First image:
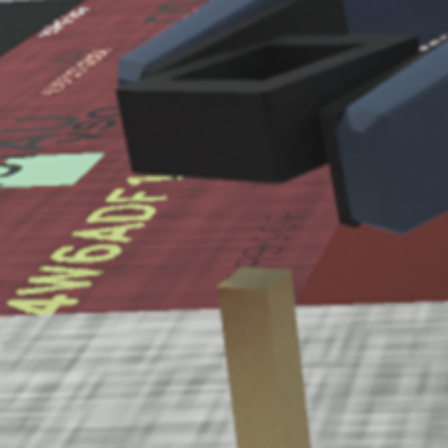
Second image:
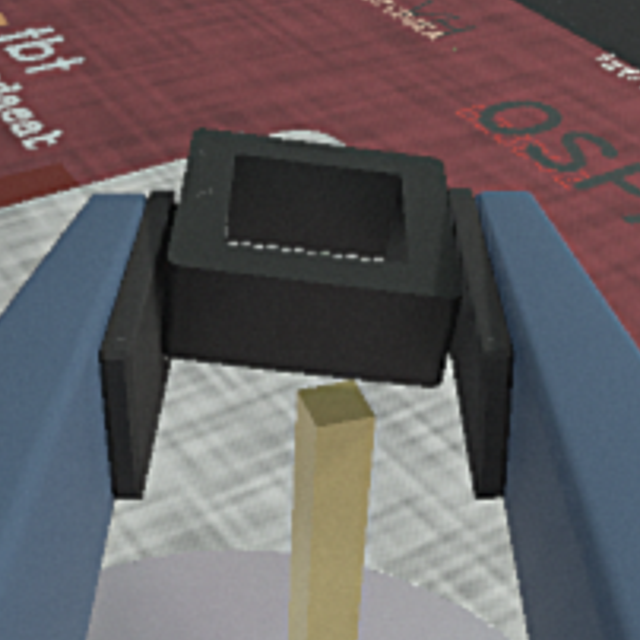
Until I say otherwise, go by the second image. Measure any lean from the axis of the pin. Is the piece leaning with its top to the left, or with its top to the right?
Top to the right
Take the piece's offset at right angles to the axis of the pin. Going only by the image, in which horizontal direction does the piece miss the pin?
Leftward
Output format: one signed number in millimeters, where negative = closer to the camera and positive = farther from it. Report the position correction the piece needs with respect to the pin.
3.1
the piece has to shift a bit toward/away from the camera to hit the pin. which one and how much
away, 3.1 mm
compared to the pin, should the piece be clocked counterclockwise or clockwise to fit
counterclockwise
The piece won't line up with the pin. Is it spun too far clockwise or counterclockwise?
It's spun 20° too far clockwise.
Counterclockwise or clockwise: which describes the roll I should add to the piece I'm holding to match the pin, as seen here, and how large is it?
Counterclockwise, 20°.
